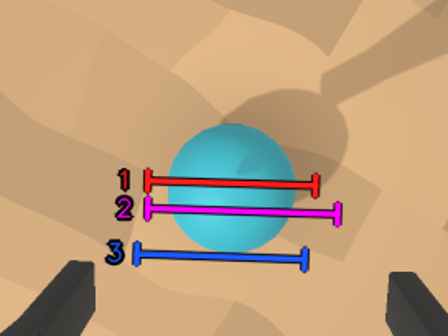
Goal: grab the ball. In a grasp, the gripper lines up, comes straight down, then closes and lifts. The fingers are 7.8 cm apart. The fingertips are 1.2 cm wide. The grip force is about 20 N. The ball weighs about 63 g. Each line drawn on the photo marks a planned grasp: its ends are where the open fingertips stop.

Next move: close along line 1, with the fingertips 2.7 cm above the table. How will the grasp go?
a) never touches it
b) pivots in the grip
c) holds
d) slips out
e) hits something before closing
c
